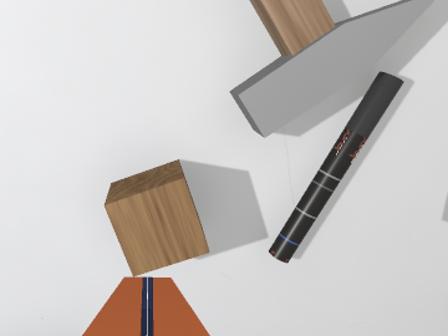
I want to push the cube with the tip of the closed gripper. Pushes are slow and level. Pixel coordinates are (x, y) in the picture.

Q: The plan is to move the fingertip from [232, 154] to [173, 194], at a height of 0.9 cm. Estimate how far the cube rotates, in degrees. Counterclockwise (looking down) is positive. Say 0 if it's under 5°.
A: 0
